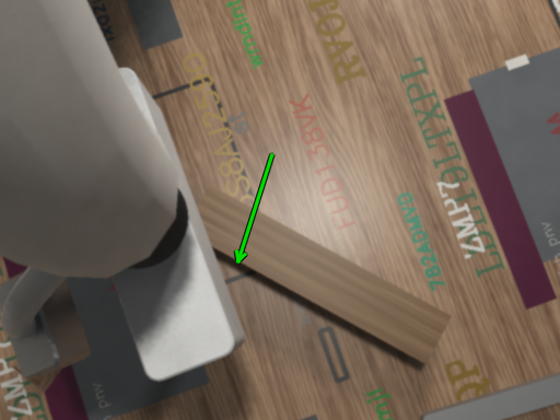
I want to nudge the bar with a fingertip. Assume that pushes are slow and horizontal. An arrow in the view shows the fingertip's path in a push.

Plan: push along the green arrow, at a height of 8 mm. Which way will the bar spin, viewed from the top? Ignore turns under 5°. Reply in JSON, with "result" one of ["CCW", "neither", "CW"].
{"result": "CCW"}

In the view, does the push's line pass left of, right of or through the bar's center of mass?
Left of it

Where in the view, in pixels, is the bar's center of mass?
(315, 274)

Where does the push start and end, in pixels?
From (272, 154) to (238, 261)
